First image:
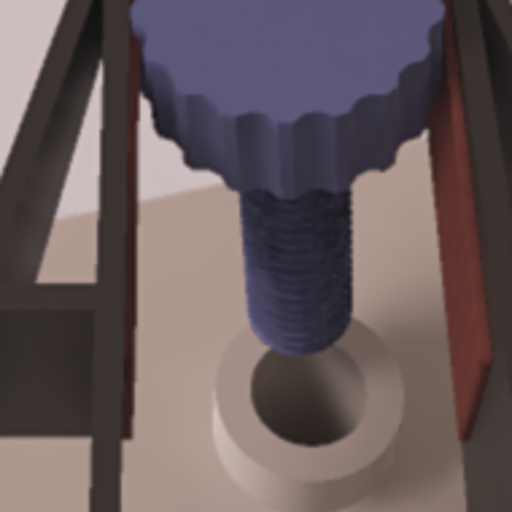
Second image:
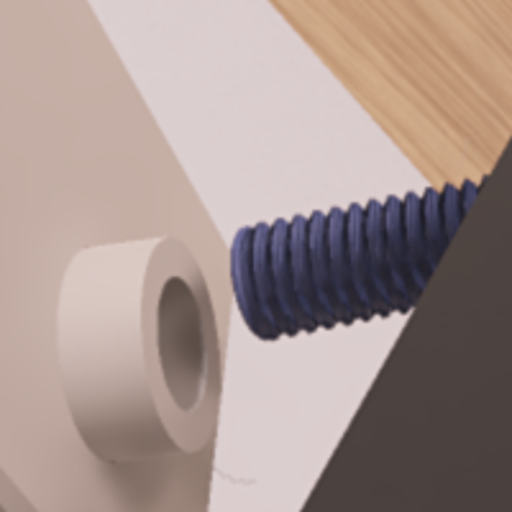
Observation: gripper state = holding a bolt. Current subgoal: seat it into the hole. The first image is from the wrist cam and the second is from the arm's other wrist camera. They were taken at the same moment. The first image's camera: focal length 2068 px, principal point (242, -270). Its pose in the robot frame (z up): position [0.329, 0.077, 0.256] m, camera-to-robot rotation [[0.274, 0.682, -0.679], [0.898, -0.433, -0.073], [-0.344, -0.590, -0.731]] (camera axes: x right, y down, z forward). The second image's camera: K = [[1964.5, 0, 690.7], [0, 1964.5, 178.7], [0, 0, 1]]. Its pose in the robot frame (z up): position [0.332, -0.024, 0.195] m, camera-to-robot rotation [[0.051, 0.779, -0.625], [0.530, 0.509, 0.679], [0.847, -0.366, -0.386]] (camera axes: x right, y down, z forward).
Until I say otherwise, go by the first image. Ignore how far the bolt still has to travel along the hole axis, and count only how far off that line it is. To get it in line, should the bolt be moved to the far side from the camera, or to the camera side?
To the camera side, 4.0 mm.
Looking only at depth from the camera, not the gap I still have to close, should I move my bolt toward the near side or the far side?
Toward the near side.
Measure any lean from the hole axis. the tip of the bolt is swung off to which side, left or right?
right
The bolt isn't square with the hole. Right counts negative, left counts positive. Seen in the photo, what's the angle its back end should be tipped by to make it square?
-5°
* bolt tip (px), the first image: (300, 309)
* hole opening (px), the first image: (309, 390)
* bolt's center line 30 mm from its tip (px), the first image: (290, 63)
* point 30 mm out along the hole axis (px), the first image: (340, 158)
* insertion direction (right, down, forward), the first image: [-0.04, 0.71, 0.70]
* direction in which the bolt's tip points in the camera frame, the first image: [0.04, 0.72, 0.70]
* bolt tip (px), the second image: (252, 284)
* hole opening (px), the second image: (182, 344)
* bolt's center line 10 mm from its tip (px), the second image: (397, 254)
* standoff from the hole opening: 4.1 mm
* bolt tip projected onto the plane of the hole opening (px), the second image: (191, 292)
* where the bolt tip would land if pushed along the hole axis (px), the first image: (296, 338)
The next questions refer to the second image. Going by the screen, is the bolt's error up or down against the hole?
The error is up on the screen.
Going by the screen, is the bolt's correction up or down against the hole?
The correction is down on the screen.
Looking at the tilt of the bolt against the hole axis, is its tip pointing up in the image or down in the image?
down
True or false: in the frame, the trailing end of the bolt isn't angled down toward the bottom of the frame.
True
